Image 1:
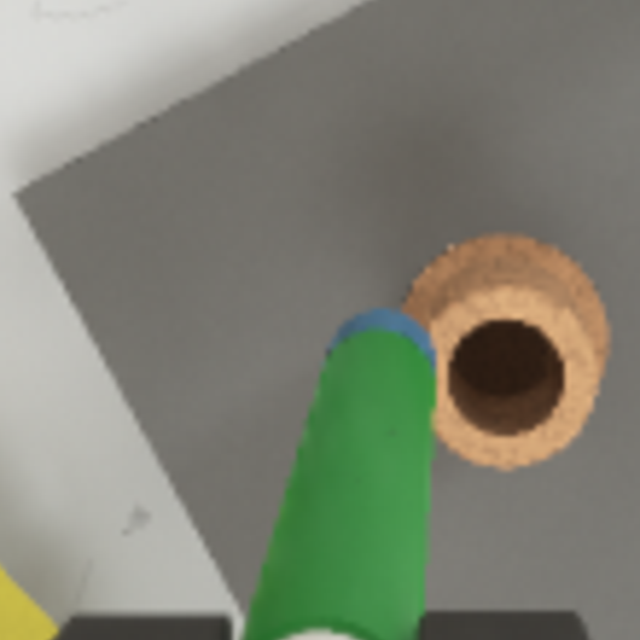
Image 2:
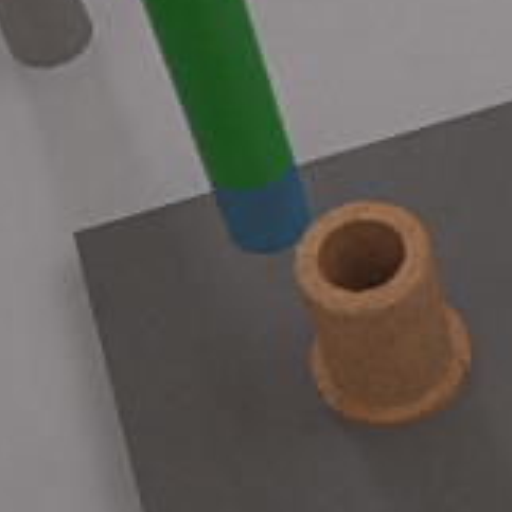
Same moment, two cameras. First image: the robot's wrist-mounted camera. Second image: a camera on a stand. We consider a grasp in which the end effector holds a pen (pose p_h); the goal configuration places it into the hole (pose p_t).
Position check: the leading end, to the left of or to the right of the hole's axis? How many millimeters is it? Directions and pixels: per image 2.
8.8 mm left

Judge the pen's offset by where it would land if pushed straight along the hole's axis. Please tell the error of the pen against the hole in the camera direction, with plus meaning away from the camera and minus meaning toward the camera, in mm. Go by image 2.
-7.2 mm

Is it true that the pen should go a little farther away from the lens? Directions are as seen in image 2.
Yes
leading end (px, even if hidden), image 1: (381, 362)
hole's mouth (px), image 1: (505, 377)
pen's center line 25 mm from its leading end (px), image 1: (372, 415)
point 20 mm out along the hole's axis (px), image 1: (508, 416)
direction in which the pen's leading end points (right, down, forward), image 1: [-0.02, -0.01, 1.00]
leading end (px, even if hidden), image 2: (270, 225)
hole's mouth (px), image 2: (361, 255)
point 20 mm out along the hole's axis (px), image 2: (331, 152)
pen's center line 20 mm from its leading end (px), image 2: (230, 109)
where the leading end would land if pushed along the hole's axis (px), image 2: (304, 324)
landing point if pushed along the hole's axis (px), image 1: (388, 328)

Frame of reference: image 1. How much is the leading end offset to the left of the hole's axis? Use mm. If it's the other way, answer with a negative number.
10.5

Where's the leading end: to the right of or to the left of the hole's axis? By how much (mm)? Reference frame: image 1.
10.5 mm left
